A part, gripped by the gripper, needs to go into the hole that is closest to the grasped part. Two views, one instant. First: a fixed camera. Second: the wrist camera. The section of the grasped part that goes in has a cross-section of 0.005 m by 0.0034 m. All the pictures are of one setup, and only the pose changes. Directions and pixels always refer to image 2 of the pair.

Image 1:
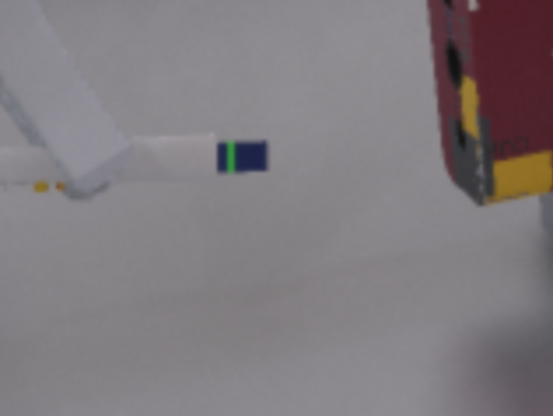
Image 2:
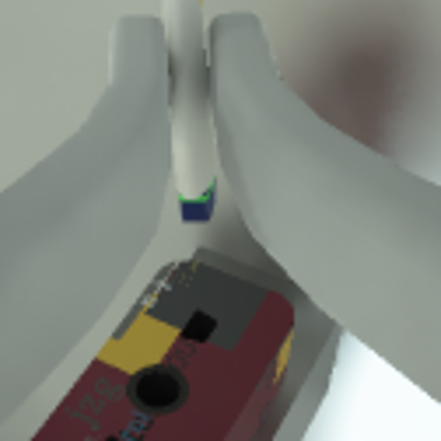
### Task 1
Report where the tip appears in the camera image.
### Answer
(199, 208)
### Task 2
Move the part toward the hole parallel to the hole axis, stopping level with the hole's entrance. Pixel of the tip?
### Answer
(196, 343)

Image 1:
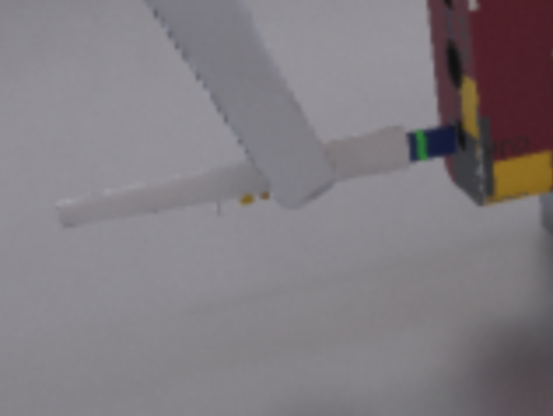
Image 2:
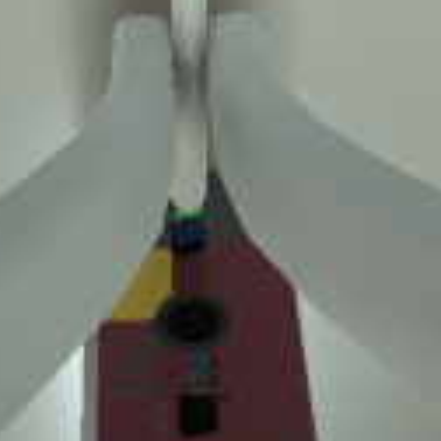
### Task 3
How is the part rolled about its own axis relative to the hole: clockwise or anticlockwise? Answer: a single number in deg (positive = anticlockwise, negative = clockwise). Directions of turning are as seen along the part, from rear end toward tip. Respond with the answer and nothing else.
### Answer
0
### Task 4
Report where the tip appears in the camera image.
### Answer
(186, 229)
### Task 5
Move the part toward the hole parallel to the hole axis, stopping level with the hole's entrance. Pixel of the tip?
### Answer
(186, 236)

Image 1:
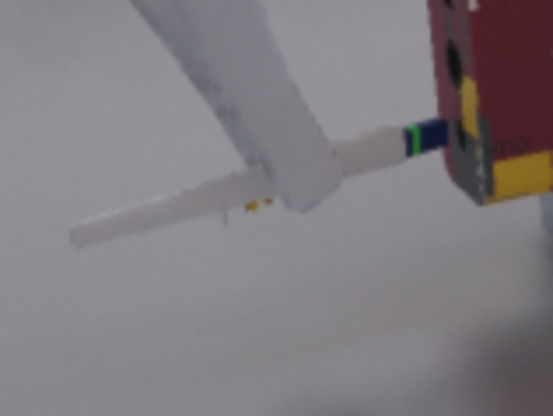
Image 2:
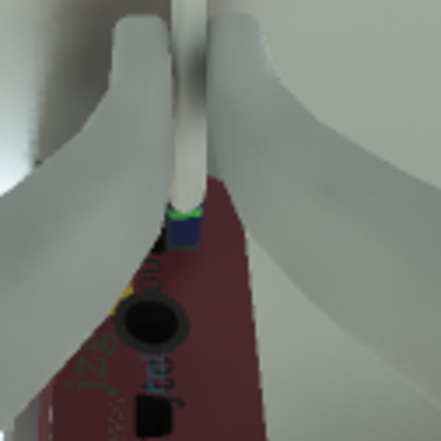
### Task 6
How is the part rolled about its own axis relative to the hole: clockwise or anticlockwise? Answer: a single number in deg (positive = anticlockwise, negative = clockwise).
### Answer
-9
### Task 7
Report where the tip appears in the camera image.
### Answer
(186, 230)
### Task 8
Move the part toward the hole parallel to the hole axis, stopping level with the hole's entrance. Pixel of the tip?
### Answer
(184, 239)
